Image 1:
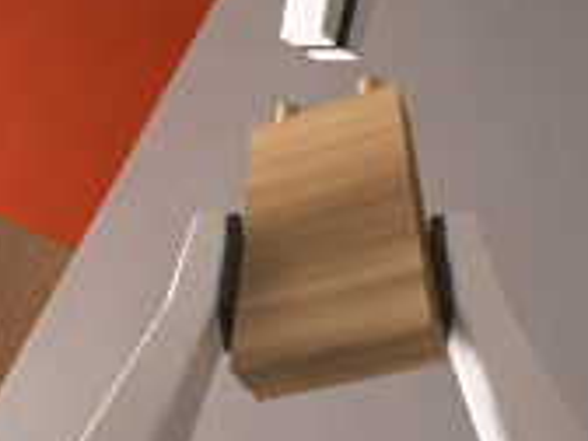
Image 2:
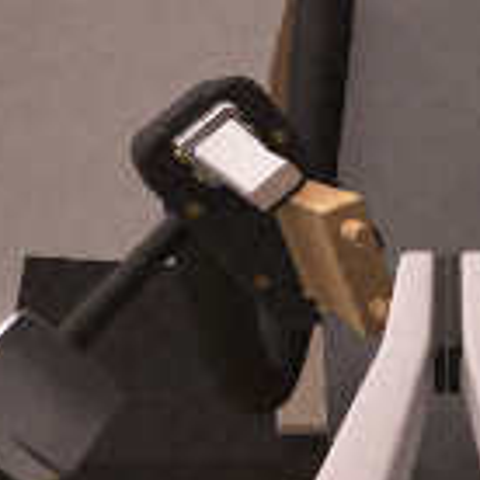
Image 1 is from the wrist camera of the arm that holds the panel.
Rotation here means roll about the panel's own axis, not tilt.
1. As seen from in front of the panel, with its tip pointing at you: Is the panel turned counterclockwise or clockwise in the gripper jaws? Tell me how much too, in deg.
clockwise, 20°
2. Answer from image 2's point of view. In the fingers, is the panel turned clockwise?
yes
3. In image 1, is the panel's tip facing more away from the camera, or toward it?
away
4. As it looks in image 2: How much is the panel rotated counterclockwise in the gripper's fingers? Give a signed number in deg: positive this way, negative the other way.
-20
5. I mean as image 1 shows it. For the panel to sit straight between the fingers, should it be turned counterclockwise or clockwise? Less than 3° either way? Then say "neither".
clockwise
